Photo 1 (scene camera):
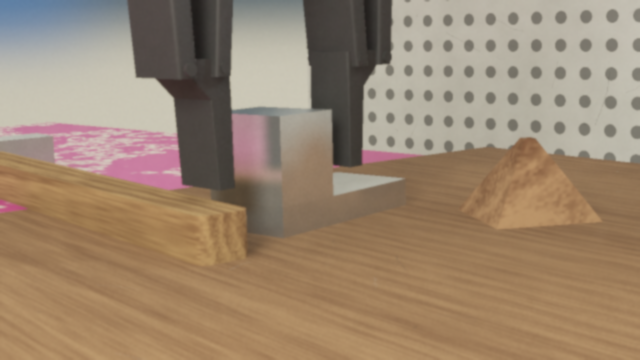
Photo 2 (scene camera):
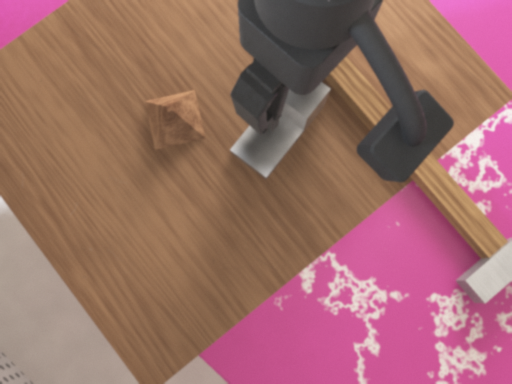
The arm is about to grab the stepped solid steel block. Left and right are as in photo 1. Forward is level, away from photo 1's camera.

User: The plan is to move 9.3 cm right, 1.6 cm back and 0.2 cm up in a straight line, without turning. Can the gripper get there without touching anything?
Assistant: No.
